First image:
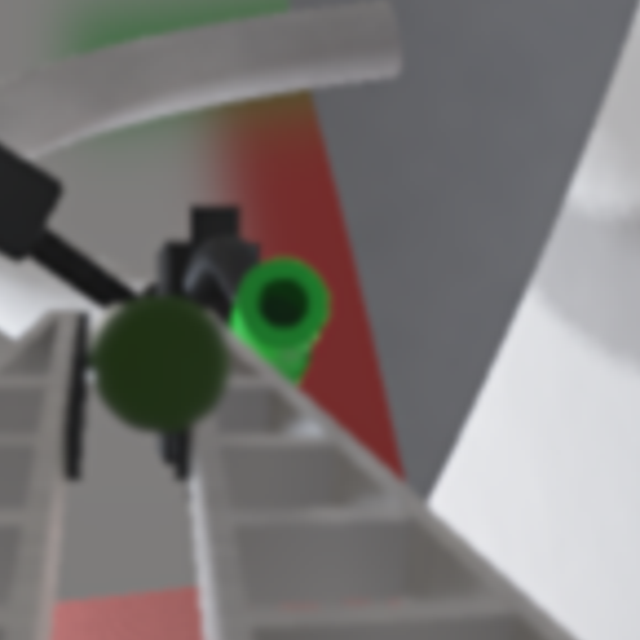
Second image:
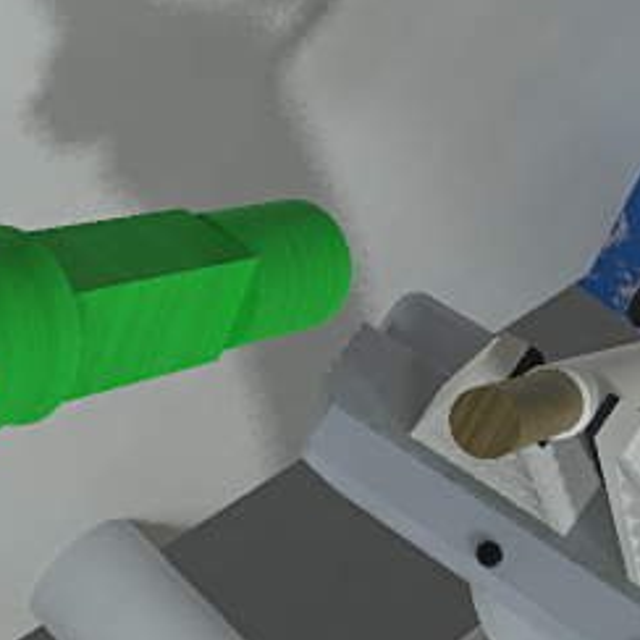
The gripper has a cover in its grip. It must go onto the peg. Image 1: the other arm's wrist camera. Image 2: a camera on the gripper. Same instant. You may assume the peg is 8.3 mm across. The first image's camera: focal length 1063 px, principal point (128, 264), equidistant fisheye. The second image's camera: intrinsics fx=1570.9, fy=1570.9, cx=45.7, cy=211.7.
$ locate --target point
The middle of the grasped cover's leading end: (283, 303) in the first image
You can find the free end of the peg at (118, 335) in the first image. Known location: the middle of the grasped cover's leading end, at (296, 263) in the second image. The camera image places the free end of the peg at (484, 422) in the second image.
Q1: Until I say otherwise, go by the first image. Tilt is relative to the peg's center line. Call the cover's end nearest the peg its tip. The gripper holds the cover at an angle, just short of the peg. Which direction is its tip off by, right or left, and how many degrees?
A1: Left, 6 degrees

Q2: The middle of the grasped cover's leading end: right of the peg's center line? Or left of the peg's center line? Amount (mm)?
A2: 27.8 mm right

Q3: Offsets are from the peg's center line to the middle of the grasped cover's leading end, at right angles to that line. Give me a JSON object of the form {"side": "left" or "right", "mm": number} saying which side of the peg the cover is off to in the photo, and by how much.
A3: {"side": "right", "mm": 27.8}

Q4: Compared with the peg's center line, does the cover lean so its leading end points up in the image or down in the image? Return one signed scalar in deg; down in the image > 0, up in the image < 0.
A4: -11

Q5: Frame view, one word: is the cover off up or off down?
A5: up

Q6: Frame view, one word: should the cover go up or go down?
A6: down
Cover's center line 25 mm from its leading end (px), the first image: (273, 328)
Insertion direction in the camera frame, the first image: [0.04, -0.04, -1.00]
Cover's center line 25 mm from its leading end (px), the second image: (166, 291)
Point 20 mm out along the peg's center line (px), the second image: (425, 441)
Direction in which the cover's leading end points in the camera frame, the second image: [0.68, -0.10, 0.72]
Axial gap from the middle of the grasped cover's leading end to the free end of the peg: 2.7 mm
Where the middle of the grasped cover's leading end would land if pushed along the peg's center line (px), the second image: (305, 263)
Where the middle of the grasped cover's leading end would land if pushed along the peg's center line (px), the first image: (286, 302)
